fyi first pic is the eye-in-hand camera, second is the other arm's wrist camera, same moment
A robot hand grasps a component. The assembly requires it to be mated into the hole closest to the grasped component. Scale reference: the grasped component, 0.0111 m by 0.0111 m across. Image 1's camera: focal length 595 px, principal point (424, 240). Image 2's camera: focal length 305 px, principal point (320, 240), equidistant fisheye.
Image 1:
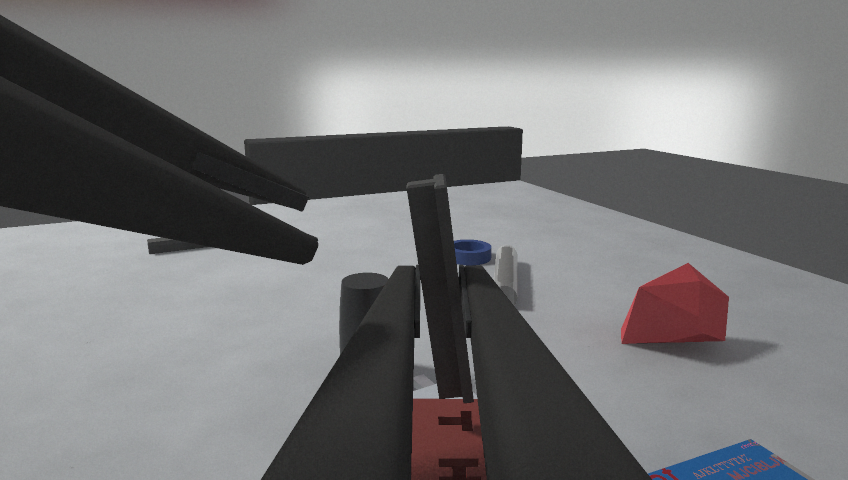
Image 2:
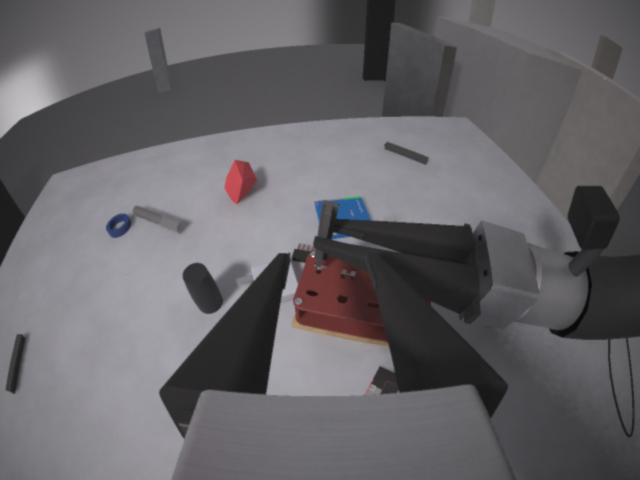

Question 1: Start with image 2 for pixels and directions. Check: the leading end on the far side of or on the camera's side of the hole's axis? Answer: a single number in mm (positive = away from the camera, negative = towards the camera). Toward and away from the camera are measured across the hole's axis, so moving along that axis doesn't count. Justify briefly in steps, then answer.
Image 2: leading end at (319, 261), hole at (319, 268)
Image 1: leading end at (456, 394), hole at (455, 420)
Let g be the gap along the axis, d the offset away from image 2's camera, and s the offset to the right in image 2
s ≈ 0.1 mm
In image 2 it looks 5.9 mm out along the axis: 0.6 g + 0.8 d = 5.9
In image 1 it looks 8.2 mm out along the axis: 0.83 g + 0.16 d - 0.53 s = 8.2
Solving: g = 10.0 mm, d = -0.1 mm
=> -0.1

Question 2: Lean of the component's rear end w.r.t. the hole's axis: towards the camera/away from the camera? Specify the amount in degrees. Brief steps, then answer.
If it were straight, the component would be seen about 38° from end-on
It's seen about 29° from end-on
Its rear end leans 38 - 29 = 9° towards the camera, so its leading end points away from the camera
=> 9 deg towards

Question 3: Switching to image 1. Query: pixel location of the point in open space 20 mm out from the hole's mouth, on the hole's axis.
(456, 366)

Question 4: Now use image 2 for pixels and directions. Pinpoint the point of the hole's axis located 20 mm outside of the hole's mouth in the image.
(319, 254)

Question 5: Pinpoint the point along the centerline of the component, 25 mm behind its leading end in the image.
(322, 246)

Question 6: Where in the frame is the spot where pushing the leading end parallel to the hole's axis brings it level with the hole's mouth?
(319, 268)

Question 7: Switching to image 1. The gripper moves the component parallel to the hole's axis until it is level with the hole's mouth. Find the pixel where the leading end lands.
(455, 421)

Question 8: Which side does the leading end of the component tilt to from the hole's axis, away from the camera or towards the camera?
Away

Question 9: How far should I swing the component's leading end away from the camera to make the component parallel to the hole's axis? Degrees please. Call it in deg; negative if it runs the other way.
-8
